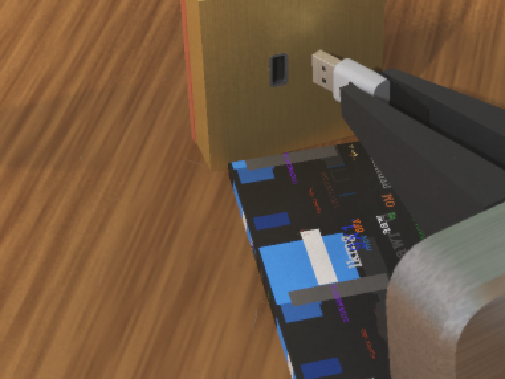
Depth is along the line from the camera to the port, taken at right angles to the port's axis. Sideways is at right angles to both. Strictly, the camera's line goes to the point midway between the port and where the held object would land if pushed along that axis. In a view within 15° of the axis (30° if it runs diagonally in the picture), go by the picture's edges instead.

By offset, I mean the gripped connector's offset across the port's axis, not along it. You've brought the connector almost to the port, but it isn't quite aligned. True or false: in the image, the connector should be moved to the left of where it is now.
True

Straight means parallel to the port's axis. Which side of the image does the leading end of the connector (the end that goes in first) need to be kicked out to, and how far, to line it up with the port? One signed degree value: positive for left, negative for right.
-25°
